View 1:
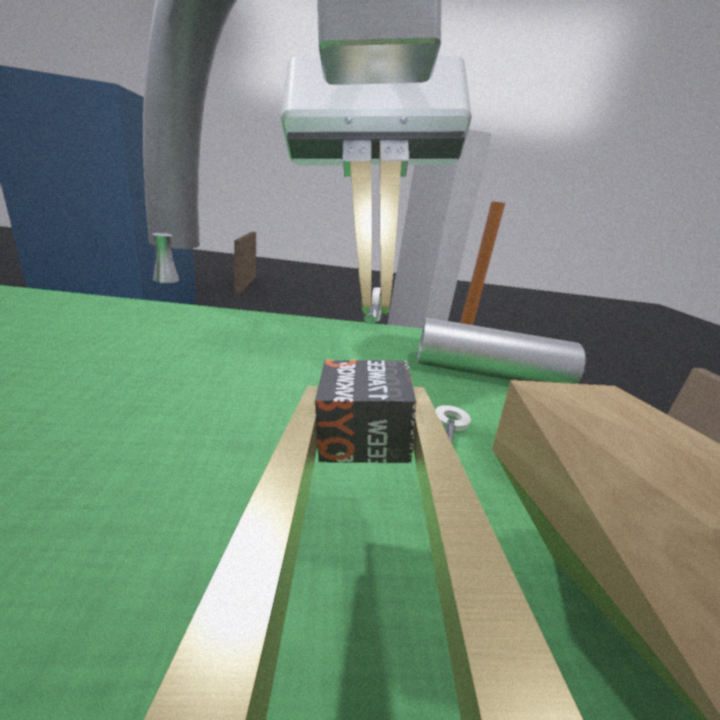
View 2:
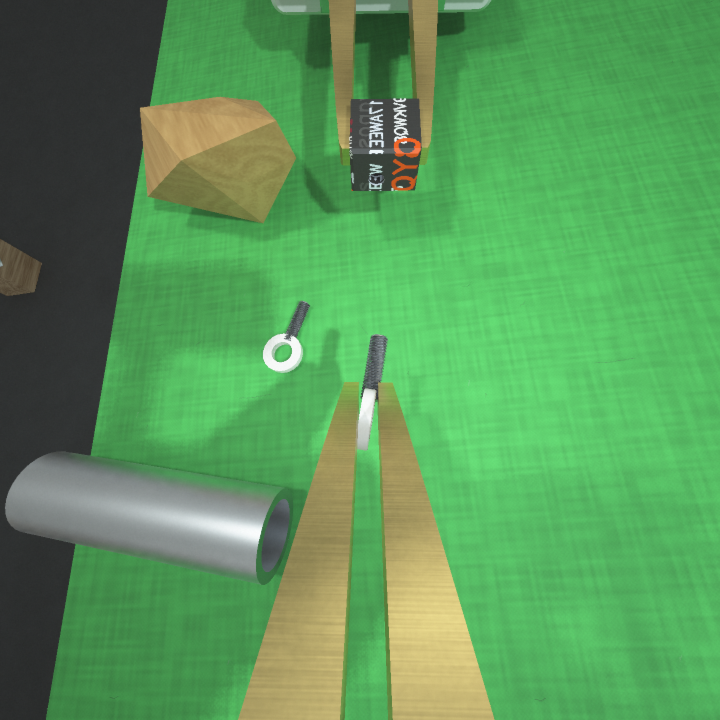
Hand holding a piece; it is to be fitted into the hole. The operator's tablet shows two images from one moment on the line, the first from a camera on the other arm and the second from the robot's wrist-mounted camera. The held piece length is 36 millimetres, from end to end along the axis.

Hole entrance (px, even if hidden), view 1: x=374, y=393
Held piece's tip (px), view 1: x=370, y=319
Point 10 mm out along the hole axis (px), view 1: x=373, y=379
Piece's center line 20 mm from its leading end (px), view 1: x=375, y=308
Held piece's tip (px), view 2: x=379, y=337
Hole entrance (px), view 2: x=376, y=179
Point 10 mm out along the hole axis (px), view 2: x=376, y=199
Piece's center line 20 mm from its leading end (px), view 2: x=369, y=397
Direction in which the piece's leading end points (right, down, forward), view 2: [0.16, -0.94, 0.31]
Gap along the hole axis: 68.4 mm
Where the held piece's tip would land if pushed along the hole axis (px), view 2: x=378, y=172
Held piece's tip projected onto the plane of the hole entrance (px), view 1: x=371, y=385
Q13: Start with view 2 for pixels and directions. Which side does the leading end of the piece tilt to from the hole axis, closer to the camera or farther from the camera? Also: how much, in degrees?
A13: 0.0°
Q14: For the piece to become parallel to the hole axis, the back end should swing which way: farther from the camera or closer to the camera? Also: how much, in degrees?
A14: 0.0°
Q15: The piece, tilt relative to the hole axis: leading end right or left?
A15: Right
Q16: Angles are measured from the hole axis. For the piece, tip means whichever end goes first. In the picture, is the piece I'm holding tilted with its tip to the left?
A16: No
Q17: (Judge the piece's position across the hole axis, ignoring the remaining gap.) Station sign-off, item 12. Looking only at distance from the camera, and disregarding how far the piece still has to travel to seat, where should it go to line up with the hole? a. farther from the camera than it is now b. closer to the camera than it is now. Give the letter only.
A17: a
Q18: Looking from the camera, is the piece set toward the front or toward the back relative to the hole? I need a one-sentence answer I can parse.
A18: It is set toward the front.
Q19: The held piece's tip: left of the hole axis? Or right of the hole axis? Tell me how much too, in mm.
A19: 0.9 mm right
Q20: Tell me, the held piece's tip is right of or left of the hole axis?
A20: Right
